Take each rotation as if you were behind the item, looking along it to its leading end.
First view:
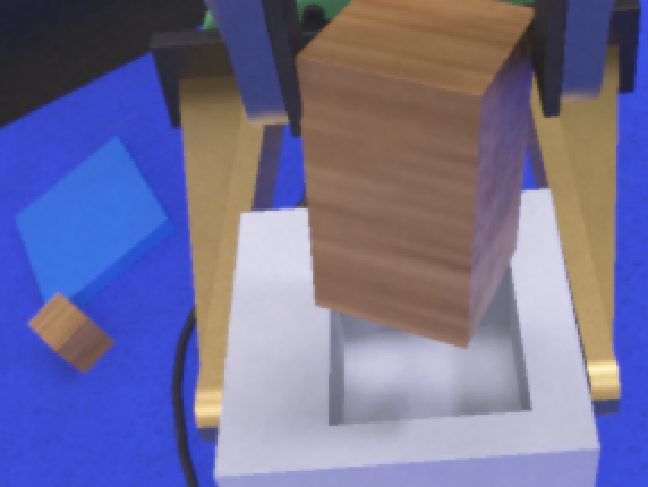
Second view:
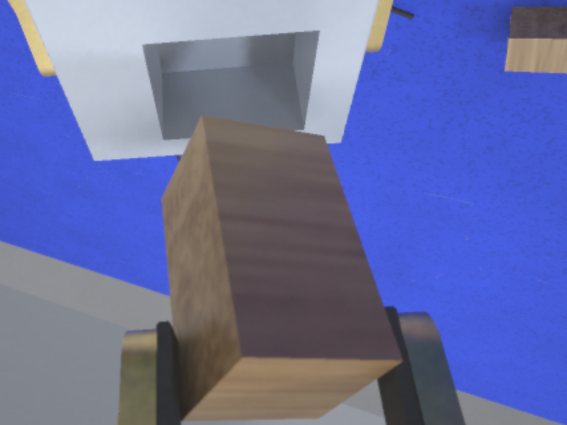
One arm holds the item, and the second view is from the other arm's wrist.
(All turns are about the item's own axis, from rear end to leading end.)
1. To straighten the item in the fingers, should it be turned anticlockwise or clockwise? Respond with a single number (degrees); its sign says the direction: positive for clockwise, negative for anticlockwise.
-24
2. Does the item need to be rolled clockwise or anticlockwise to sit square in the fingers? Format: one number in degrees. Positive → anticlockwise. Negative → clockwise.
+24
